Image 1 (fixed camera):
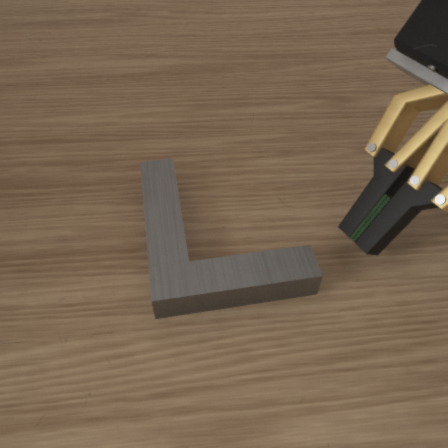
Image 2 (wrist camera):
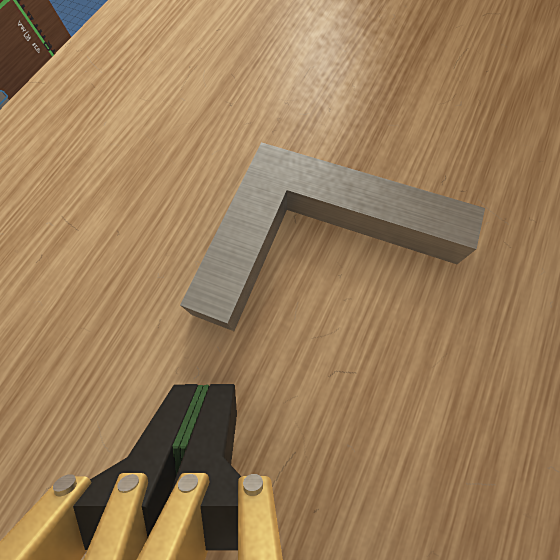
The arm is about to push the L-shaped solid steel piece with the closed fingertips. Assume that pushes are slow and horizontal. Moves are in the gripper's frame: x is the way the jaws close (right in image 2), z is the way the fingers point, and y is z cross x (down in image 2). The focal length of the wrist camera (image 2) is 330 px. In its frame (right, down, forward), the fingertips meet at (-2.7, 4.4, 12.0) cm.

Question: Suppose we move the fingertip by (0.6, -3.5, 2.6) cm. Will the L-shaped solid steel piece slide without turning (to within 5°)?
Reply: No
